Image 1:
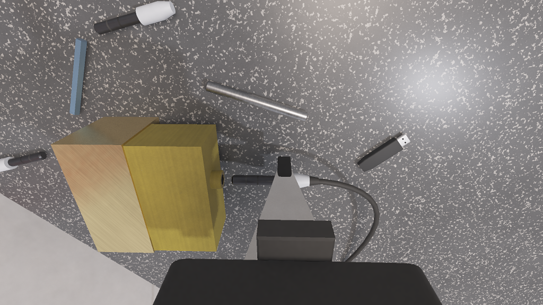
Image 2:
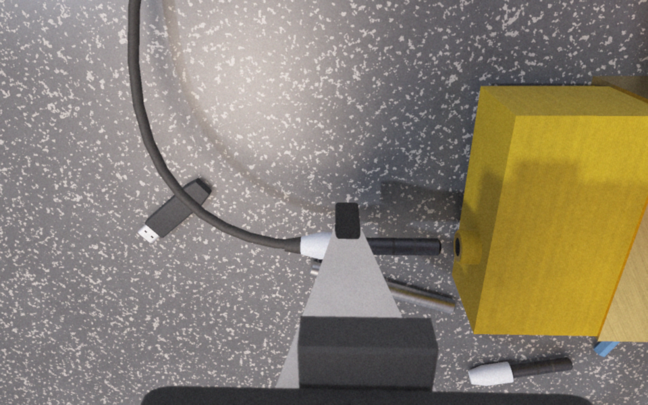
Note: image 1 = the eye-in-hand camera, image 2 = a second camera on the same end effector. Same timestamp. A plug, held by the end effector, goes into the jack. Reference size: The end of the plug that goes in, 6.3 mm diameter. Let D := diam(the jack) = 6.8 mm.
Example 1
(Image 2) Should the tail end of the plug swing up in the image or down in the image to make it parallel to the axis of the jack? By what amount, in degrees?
0.0°
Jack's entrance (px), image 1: (222, 179)
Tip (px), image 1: (232, 179)
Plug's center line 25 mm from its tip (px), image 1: (270, 180)
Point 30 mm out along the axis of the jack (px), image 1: (268, 180)
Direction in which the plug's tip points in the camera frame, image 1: [-1.00, -0.01, 0.03]
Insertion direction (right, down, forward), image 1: [-1.00, -0.01, 0.03]
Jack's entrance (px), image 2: (457, 247)
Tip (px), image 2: (440, 247)
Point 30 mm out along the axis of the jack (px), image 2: (374, 246)
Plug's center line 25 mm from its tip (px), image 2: (370, 246)
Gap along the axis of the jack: 6.3 mm
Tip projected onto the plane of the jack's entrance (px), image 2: (457, 247)
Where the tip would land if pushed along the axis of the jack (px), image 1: (222, 179)
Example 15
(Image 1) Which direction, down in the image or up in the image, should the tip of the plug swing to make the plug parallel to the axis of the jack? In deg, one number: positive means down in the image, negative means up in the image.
+0.1
